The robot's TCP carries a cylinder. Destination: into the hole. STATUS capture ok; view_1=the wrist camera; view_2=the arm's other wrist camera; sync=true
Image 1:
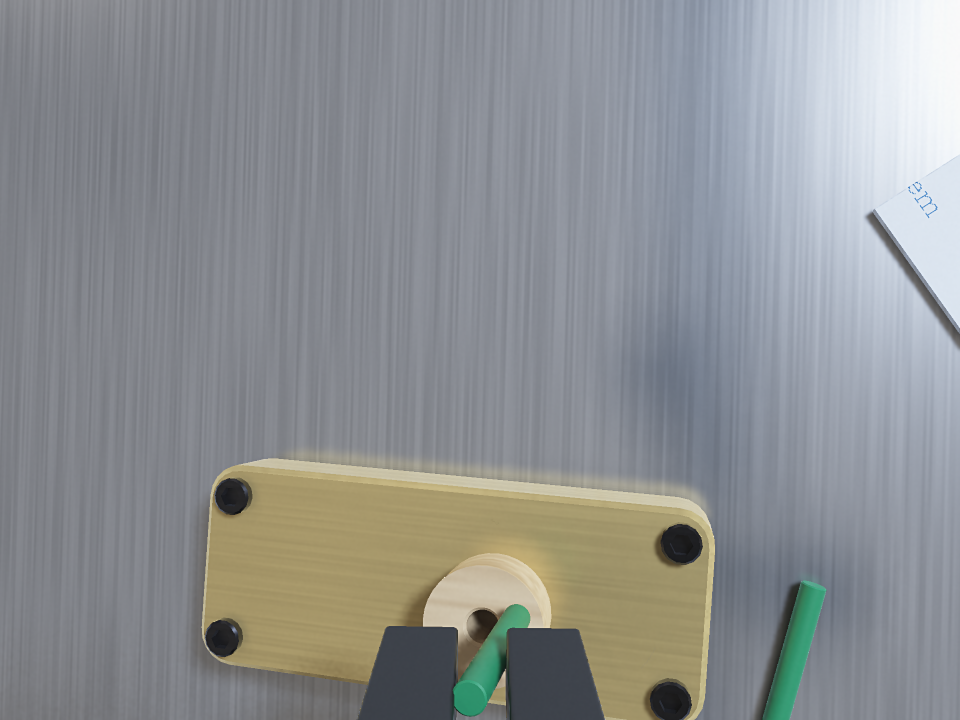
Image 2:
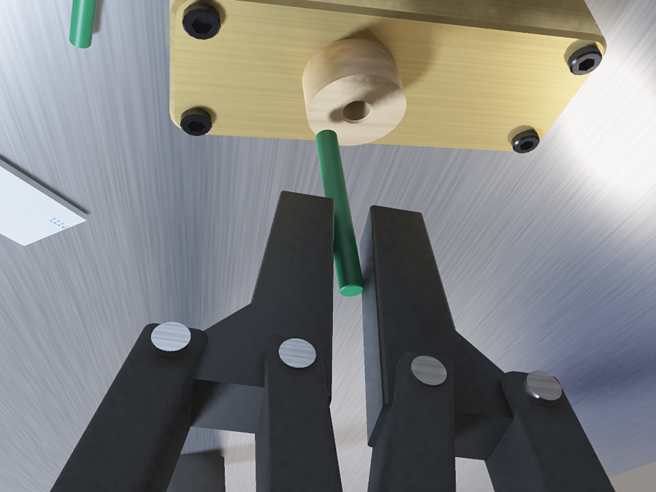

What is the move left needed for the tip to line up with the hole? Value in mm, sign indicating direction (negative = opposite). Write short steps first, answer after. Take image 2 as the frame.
Tip at (326, 136), hole at (357, 112)
Gap along the axis ≈ 3.6 mm
Pushed straight in, it lands at (323, 122)
Its miss has a component of 34.3 px left
Scale that way ≈ 5.02 px/mm
Offset = 34.3 / 5.02 = 6.8 mm
Answer: -6.8

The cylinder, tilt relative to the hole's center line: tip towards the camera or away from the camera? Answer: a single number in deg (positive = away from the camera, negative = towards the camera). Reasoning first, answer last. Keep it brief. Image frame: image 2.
If it were straight, the cylinder would be seen about 49° from end-on
It's seen about 49° from end-on
Its back end leans 49 - 49 = 0°
Answer: 0

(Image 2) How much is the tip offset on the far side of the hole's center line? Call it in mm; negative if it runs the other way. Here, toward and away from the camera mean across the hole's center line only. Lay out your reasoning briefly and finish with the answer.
Image 2: tip at (326, 136), hole at (357, 112)
Image 1: tip at (517, 617), hole at (482, 627)
Let g be the gap along the axis, d the offset away from image 2's camera, and s the offset to the right in image 2
s ≈ -6.8 mm
In image 2 it looks 3.2 mm out along the axis: 0.74 g + 0.68 d + 0.03 s = 3.2
In image 1 it looks -4.4 mm out along the axis: 0.34 g - 0.58 d + 0.74 s = -4.4
Solving: g = 3.6 mm, d = 1.0 mm
Answer: 1.0

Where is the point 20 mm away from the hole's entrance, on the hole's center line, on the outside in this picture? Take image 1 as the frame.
(453, 668)

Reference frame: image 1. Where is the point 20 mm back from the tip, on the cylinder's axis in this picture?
(492, 659)

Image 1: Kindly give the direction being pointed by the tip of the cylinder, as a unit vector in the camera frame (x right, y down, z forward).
[0.20, 0.01, 0.98]

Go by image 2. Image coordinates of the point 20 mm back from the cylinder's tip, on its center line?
(340, 220)

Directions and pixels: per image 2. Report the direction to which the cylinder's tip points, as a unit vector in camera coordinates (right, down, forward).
[-0.13, -0.85, 0.51]

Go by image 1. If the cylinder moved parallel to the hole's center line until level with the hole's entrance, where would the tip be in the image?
(520, 611)

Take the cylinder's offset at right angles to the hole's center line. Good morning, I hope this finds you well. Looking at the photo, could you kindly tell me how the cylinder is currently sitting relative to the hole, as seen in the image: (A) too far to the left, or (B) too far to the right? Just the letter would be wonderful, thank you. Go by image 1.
B

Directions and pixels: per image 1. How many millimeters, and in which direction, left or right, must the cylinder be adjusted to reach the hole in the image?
6.3 mm, left

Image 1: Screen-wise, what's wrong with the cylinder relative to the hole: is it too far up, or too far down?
It's too far up on the screen.

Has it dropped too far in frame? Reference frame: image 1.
No
